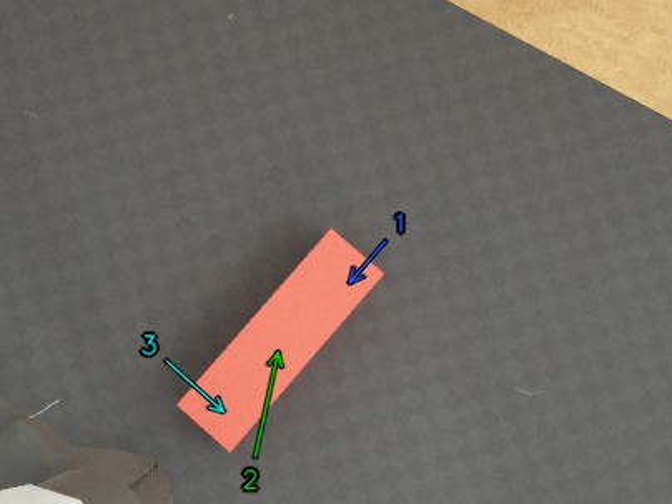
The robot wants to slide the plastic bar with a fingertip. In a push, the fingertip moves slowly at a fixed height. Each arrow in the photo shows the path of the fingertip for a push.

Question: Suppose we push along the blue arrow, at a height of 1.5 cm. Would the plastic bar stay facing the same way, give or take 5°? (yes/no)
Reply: yes
